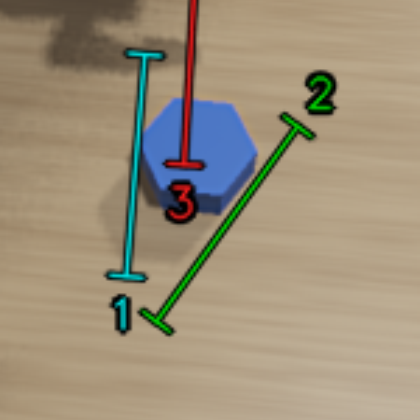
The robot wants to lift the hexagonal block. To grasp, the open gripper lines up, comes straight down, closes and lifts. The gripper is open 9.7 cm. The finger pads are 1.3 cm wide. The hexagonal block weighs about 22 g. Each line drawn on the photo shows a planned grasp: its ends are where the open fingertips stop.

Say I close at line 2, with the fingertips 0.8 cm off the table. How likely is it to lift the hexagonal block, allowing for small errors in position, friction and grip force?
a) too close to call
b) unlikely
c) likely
b
